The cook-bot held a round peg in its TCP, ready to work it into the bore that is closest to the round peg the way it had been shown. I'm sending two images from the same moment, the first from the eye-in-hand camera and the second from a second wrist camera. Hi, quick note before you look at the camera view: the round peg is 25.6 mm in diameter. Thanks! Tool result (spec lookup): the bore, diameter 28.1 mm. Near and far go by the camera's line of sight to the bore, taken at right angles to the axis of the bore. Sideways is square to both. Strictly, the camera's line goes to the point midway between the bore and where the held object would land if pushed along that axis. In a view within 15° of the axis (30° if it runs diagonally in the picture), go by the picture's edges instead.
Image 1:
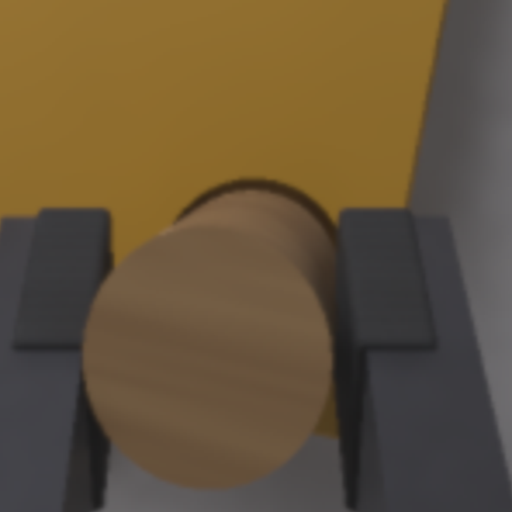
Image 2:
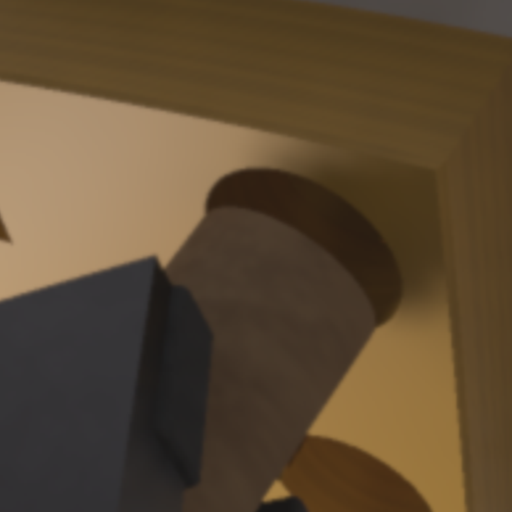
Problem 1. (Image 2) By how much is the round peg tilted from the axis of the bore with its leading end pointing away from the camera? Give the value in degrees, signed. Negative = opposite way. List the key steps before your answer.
Leading end at (285, 279)
10 mm back along its center line: (241, 340)
If it were straight, that would be at (246, 336)
The difference has a component of 6.9 px away from the camera
At about 4.26 px/mm, that's 6.9 / 4.26 = 1.6 mm
Its tail end leans asin(1.6 / 10) = 9° that way, so its leading end points towards the camera
Answer: -9
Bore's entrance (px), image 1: (253, 275)
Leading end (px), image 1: (252, 282)
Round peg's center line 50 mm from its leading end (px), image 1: (210, 349)
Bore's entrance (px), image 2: (301, 254)
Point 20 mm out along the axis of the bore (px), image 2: (221, 368)
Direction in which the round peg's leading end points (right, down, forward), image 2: [0.52, -0.80, 0.29]
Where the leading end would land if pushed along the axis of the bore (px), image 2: (301, 256)
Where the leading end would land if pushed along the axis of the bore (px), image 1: (251, 275)

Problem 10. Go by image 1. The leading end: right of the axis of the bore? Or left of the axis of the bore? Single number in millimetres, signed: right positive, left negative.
-0.4

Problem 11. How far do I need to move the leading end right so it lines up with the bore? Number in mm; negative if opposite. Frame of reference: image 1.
0.4
